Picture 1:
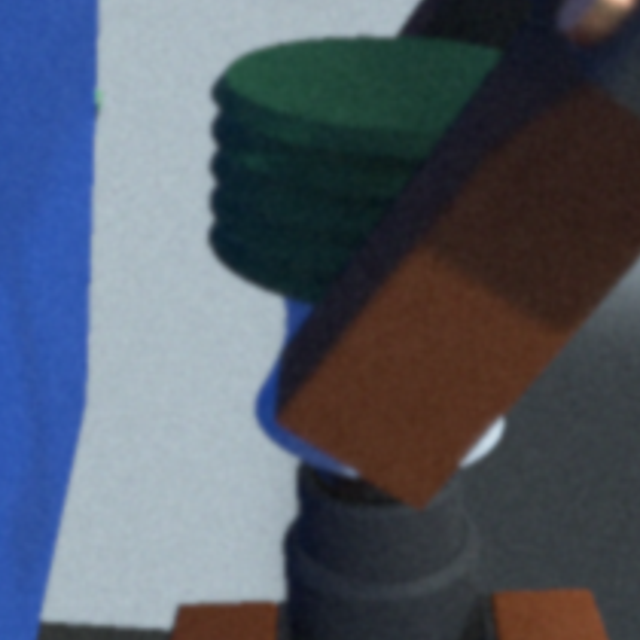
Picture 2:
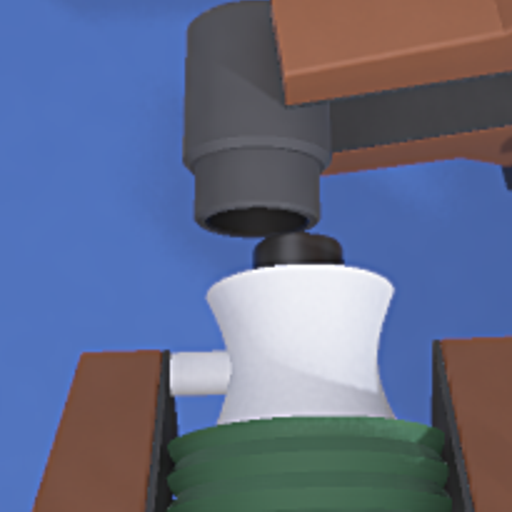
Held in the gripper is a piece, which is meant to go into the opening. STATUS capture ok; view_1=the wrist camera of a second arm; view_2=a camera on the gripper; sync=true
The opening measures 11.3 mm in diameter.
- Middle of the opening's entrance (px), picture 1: (377, 467)
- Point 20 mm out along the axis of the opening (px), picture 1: (368, 251)
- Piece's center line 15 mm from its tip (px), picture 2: (304, 390)
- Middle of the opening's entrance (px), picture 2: (257, 222)
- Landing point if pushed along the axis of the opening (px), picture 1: (376, 495)
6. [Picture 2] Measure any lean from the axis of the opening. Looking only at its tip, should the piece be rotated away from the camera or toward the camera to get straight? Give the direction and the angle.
Toward the camera, 5°
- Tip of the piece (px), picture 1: (374, 465)
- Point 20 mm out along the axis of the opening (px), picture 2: (258, 415)
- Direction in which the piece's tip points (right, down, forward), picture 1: [-0.04, 0.96, 0.28]
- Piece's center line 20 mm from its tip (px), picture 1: (387, 241)
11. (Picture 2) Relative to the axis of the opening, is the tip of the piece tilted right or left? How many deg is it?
1° left
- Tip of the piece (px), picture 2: (297, 248)
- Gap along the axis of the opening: 3 mm
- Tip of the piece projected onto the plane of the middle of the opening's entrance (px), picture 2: (296, 222)
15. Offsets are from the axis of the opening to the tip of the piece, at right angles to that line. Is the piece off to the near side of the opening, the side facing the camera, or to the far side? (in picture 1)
near
